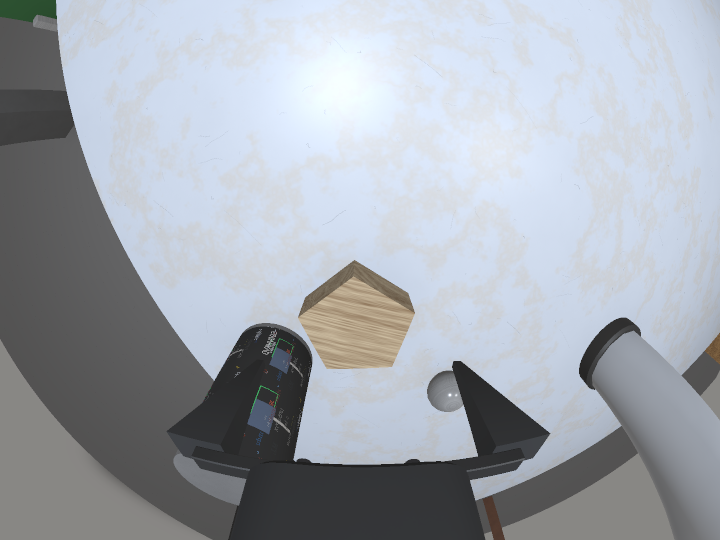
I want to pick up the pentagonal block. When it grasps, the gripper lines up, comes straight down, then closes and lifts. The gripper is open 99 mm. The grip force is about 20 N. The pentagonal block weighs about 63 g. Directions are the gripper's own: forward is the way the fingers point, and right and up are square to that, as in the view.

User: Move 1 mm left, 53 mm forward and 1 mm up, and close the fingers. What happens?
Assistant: It's held firmly, and lifts cleanly.

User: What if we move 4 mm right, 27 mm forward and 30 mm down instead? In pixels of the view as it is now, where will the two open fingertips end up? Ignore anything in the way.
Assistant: (288, 372) and (439, 372)

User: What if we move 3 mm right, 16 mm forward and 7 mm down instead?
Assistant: (278, 354) and (448, 354)
